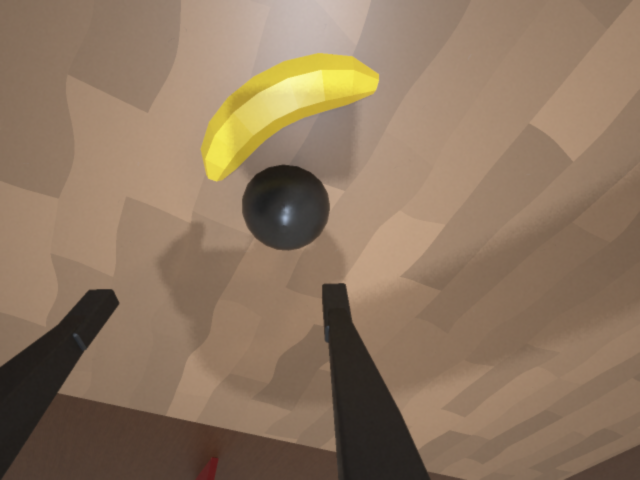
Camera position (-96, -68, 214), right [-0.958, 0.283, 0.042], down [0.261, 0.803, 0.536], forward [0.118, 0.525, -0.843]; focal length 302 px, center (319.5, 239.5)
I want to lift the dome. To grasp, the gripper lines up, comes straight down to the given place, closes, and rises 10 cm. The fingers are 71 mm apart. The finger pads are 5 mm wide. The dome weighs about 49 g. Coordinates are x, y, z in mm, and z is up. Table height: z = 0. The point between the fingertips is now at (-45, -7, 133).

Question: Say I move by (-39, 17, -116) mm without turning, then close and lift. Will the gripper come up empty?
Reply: Yes
